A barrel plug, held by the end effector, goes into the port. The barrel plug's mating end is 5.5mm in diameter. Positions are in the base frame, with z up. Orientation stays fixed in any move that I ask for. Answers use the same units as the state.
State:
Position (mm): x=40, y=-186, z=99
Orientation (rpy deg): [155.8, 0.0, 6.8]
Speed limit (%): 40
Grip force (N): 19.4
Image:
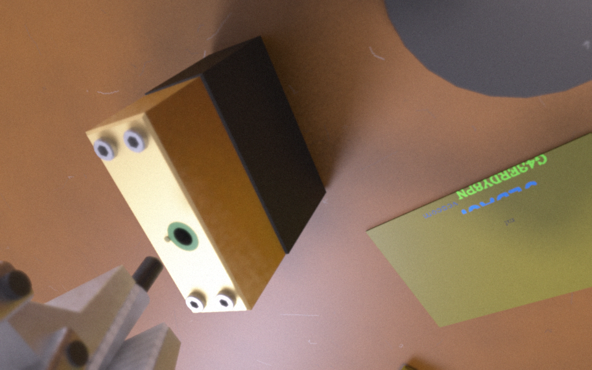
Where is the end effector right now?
x=40, y=-186, z=99

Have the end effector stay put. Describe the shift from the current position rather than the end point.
x=0, y=0, z=0

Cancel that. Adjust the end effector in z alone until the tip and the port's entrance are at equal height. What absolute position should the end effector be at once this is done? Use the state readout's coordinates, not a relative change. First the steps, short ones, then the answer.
Now at x=40, y=-186, z=99
Move by x=0, y=0, z=-10
x: 40 + 0 = 40
y: -186 + 0 = -186
z: 99 - 10 = 89
Final answer: x=40, y=-186, z=89
